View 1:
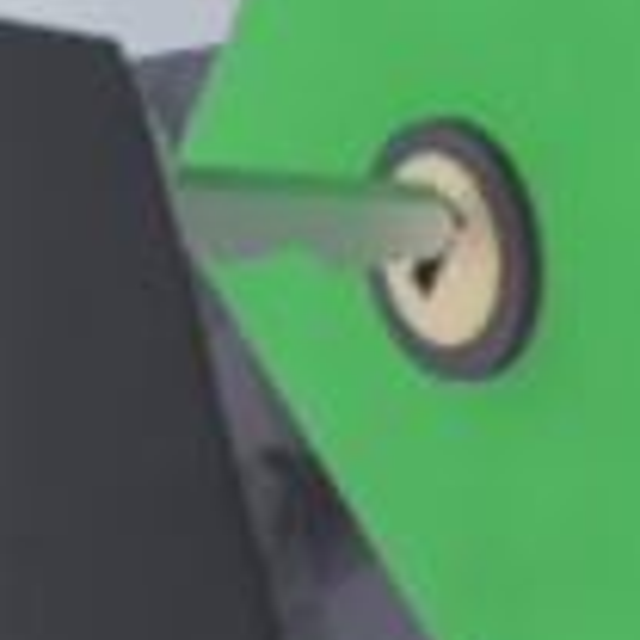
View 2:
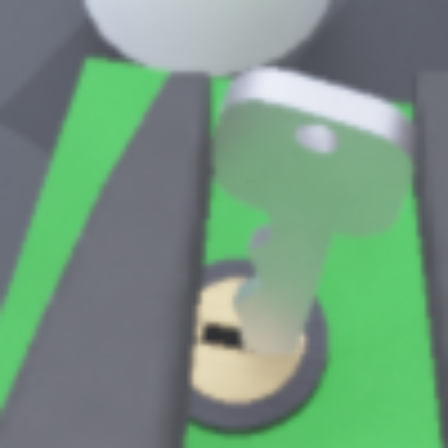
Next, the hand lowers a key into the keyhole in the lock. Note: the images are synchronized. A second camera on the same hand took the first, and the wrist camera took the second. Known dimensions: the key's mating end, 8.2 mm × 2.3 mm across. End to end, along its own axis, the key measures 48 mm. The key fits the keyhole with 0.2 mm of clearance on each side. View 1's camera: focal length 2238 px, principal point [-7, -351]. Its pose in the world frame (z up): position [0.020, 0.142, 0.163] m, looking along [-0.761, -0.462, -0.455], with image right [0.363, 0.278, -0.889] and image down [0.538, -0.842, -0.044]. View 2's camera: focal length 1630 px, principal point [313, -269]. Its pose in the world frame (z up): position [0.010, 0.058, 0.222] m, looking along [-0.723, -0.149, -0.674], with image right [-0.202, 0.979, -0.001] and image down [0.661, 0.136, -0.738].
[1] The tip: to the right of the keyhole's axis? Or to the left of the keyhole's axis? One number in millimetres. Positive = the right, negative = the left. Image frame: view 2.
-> +2.1

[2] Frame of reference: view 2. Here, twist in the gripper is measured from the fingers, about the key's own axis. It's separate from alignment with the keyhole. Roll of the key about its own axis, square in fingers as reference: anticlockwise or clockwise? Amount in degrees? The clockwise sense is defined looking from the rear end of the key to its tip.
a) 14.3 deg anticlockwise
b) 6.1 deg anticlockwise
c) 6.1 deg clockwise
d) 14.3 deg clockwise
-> d

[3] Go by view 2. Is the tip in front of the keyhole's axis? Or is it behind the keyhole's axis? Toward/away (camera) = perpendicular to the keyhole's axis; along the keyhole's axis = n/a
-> in front

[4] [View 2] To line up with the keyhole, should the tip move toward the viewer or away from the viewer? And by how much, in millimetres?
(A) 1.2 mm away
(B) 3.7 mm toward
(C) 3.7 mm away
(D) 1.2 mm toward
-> A

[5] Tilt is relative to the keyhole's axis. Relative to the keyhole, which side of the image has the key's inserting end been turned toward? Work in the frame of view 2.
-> Left

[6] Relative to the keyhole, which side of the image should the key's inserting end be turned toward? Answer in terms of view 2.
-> Right

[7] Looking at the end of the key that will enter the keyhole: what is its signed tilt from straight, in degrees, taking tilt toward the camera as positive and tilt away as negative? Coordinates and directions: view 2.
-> -2.5°

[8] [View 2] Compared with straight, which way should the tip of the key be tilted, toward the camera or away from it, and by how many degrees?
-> Toward the camera, 2.5°
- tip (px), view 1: [443, 232]
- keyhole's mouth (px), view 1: [437, 248]
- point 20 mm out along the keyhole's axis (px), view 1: [219, 270]
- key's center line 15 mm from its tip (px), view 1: [292, 224]
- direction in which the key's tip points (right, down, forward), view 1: [0.84, 0.17, 0.52]
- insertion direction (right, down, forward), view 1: [0.89, 0.04, 0.46]
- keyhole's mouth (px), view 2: [239, 338]
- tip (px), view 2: [259, 343]
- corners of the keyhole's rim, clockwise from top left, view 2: [204, 320], [280, 333], [275, 357], [198, 344]
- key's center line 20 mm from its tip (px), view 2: [284, 254]
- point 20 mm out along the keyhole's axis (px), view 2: [233, 243]
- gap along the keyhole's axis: 0.9 mm
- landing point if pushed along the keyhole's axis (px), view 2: [259, 347]
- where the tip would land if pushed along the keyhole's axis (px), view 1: [452, 231]

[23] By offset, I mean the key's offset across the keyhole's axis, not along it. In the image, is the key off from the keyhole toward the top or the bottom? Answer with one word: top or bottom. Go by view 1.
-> top
